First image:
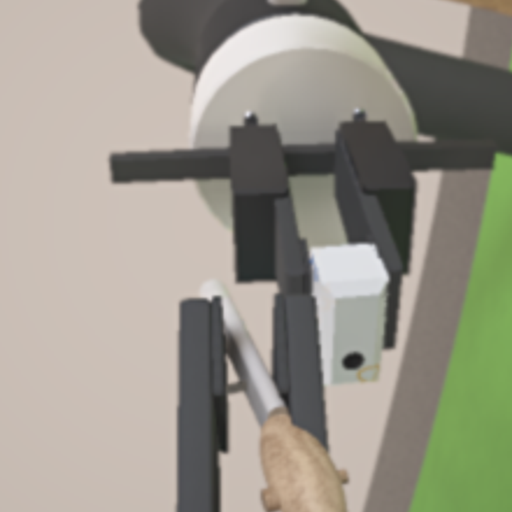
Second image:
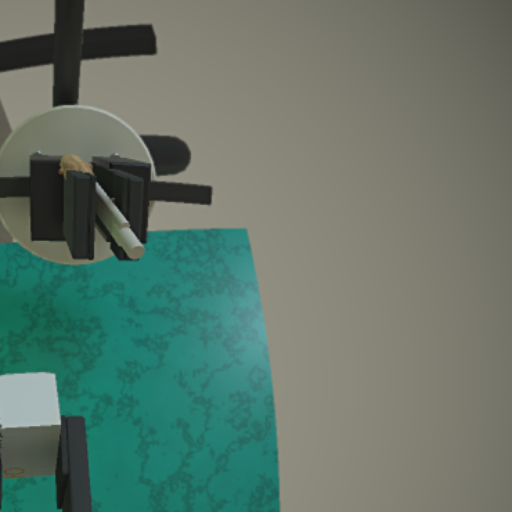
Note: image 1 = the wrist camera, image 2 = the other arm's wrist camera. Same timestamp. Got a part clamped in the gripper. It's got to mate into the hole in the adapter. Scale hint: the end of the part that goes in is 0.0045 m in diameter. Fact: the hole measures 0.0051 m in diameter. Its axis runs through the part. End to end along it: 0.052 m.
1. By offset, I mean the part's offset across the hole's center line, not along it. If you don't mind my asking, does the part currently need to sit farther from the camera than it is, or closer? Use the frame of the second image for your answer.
farther

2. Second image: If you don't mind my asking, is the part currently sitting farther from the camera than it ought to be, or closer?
closer

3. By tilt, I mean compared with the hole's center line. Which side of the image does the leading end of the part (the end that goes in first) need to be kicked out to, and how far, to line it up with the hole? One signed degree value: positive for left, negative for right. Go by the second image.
12°

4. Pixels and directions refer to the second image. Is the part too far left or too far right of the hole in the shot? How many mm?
Right, 35.8 mm

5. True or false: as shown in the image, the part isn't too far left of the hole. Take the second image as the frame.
True

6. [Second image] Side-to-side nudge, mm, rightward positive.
-35.8 mm
